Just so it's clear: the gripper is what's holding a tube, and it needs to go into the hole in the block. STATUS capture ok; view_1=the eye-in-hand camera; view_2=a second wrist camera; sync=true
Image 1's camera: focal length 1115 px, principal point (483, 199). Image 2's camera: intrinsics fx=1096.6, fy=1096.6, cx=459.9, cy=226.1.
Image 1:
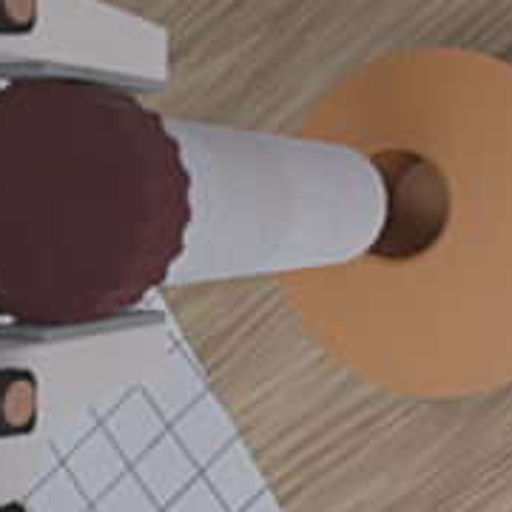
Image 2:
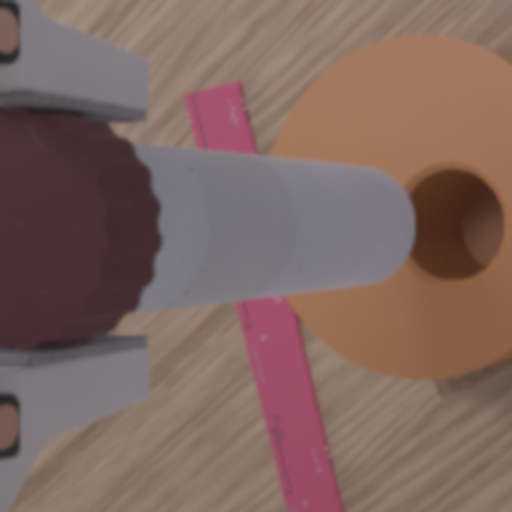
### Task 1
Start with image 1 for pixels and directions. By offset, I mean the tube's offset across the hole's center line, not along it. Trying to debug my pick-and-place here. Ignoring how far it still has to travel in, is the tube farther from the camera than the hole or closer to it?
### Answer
Closer
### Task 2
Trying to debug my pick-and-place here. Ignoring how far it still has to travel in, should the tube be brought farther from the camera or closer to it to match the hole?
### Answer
Farther
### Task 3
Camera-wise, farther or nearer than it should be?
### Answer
Nearer
